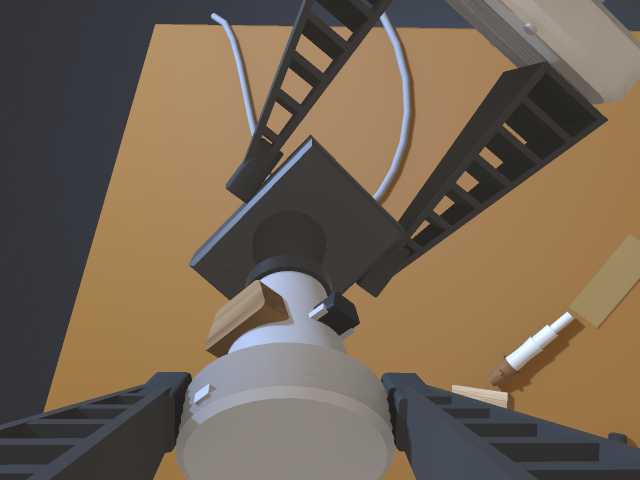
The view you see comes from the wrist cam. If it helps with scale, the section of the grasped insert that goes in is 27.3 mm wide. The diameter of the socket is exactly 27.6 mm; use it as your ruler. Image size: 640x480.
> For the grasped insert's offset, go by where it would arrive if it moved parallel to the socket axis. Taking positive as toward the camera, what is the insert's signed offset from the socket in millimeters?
-3.3 mm

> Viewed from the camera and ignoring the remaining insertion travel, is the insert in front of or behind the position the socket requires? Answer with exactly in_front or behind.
behind

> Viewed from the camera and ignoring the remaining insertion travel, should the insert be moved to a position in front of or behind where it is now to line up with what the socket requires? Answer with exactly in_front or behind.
in_front

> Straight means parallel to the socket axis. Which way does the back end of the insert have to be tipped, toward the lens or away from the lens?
Toward the lens
